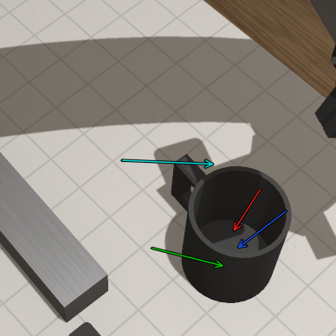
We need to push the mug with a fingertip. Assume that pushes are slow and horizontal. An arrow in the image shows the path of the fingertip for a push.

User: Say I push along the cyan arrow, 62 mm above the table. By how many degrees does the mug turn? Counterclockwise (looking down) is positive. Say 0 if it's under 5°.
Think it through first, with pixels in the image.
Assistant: The push goes from (122, 160) to (212, 164).
In the image, it goes mostly right.
The center of mass is at (226, 233). Projected to the push's height, it's at (230, 217).
The push's line passes above the center of mass.
Pushing right, above the center of mass, turns it clockwise.
Answer: -33
